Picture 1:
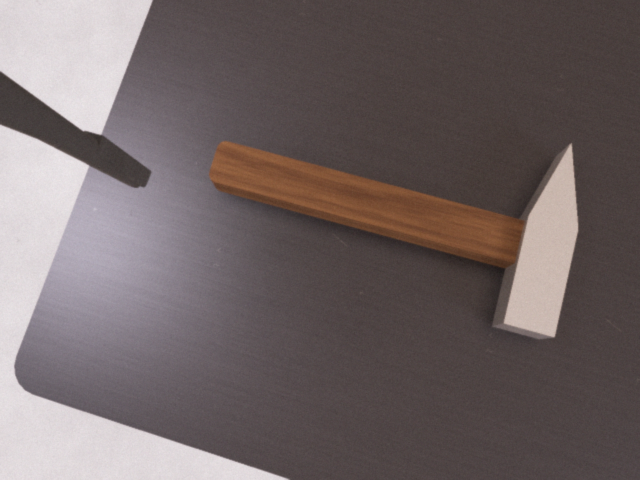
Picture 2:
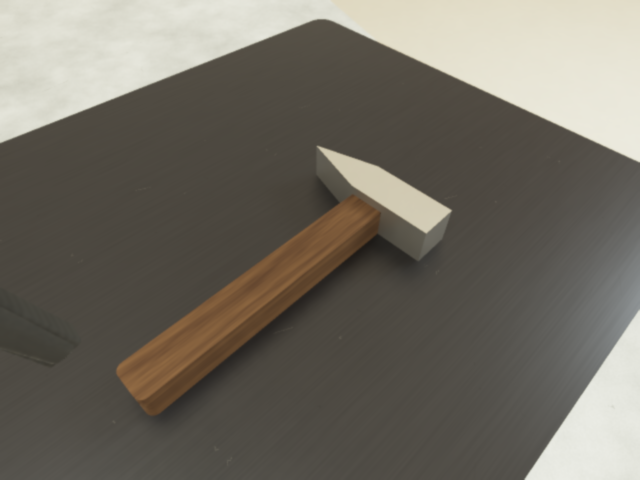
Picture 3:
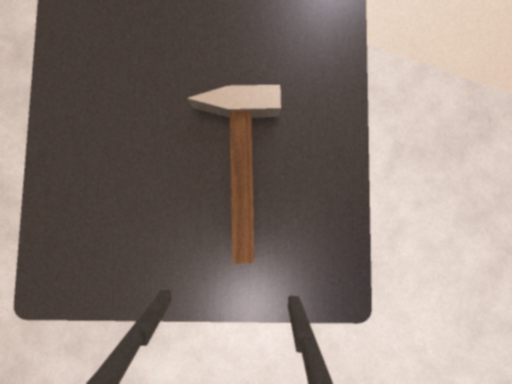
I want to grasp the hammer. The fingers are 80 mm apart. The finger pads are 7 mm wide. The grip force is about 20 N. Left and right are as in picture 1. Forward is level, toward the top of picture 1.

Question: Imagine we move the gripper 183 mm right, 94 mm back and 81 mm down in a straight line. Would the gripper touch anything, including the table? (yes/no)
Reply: no
